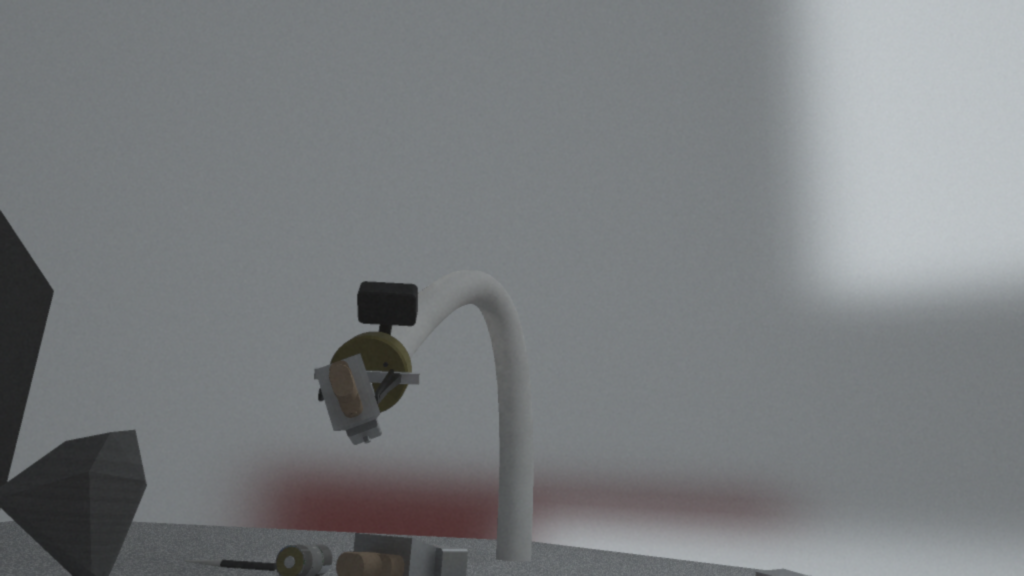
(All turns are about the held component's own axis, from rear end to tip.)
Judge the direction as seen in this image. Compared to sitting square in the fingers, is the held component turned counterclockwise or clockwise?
Counterclockwise
